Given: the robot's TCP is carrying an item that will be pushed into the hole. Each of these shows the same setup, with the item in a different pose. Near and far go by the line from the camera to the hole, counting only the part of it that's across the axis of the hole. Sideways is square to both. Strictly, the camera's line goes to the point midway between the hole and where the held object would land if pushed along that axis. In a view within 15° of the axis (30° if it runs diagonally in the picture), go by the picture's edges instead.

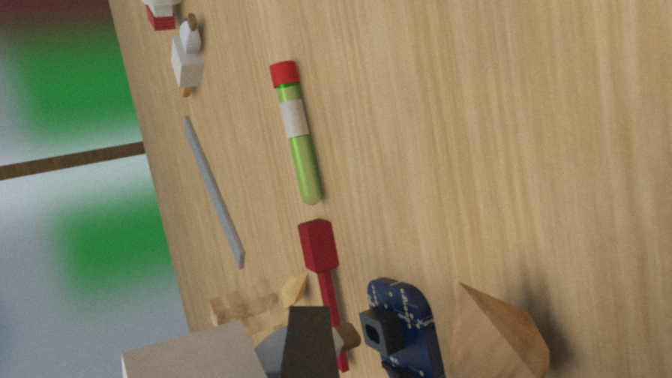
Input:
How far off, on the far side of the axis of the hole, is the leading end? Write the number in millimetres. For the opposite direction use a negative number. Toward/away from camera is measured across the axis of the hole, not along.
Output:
-6.1
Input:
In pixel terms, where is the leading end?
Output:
(354, 334)
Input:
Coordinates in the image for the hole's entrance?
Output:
(372, 333)
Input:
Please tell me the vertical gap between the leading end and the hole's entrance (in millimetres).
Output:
8.2

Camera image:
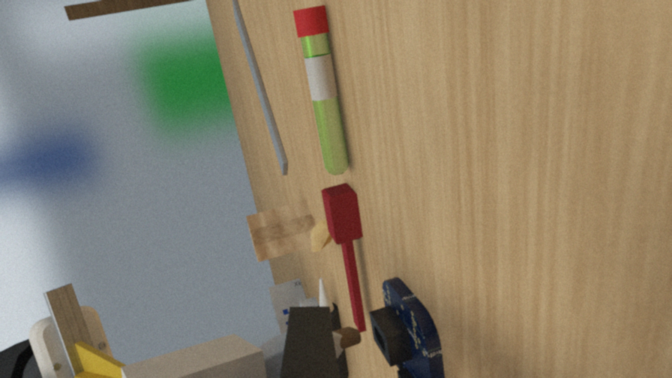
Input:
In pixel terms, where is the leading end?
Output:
(354, 334)
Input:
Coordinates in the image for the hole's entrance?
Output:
(379, 338)
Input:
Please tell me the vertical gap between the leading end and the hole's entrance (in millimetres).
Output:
7.1

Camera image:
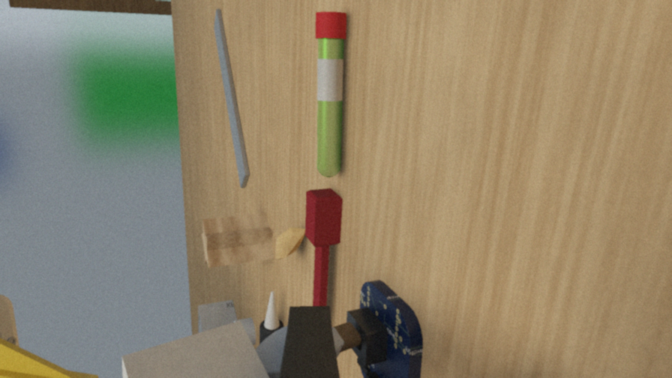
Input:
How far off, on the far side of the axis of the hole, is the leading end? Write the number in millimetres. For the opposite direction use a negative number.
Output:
-1.4
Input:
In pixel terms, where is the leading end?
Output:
(353, 333)
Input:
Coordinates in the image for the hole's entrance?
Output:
(355, 337)
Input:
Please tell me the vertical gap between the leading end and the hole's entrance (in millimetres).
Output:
0.9

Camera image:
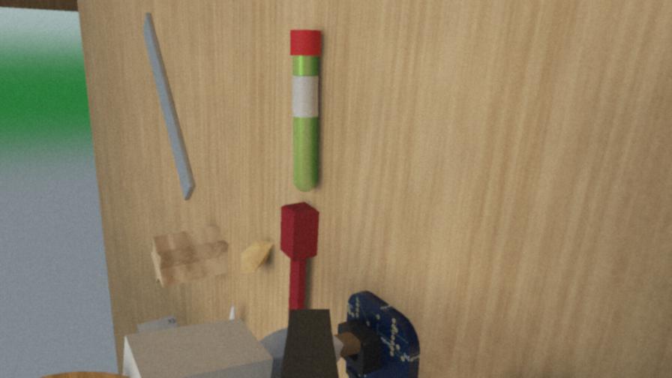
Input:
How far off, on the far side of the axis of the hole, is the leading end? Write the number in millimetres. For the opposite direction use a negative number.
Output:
-5.6
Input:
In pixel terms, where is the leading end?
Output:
(353, 342)
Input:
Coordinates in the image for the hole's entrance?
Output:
(349, 349)
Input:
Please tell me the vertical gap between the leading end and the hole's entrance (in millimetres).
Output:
1.0

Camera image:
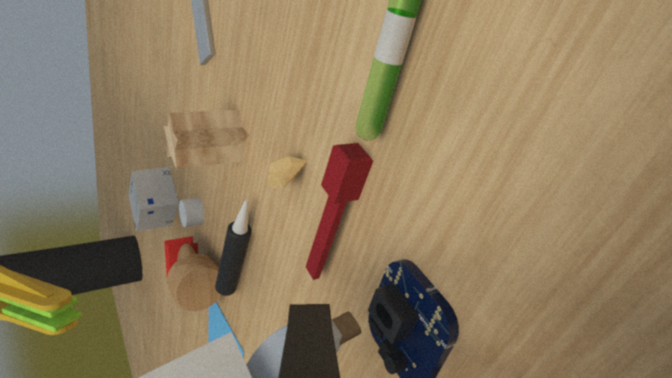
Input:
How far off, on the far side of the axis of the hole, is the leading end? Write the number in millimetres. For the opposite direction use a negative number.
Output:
-3.9
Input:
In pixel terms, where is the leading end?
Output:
(354, 322)
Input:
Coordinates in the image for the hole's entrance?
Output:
(383, 315)
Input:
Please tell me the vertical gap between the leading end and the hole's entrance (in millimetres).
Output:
13.0

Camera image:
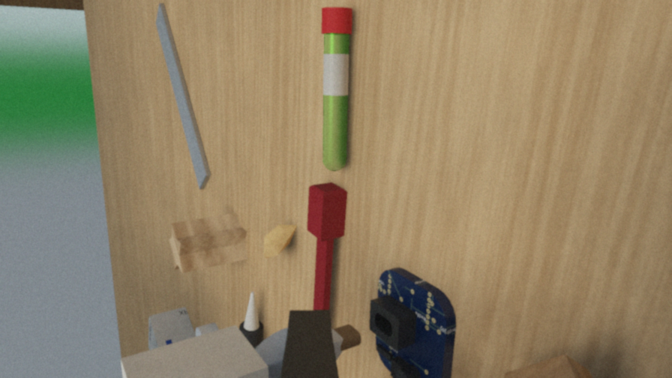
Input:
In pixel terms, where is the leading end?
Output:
(354, 334)
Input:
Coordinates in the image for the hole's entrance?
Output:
(383, 324)
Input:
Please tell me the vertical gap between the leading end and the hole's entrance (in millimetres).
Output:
11.2

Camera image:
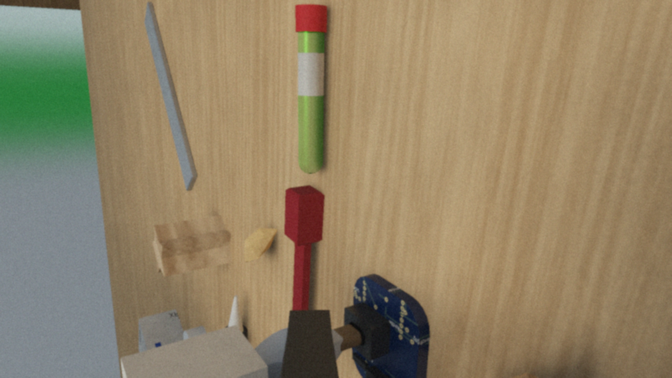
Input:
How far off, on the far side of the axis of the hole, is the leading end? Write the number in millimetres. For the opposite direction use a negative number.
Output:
0.0
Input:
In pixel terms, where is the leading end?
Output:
(354, 334)
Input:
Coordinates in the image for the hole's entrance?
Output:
(356, 333)
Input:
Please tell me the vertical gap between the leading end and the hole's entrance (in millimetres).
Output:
0.9
